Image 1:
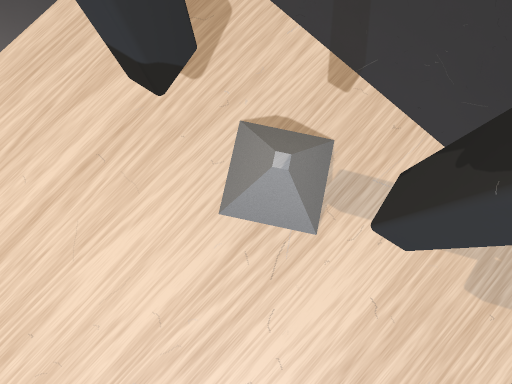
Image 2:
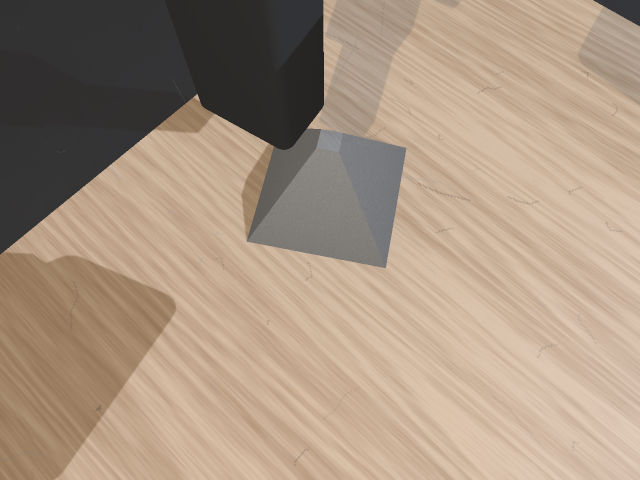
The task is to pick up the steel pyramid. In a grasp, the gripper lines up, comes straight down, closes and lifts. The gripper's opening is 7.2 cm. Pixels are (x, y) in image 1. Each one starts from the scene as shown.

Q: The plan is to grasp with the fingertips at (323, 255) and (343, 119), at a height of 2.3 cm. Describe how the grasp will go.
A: The fingers miss it, and close on air.

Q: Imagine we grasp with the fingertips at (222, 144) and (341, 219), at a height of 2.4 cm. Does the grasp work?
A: No
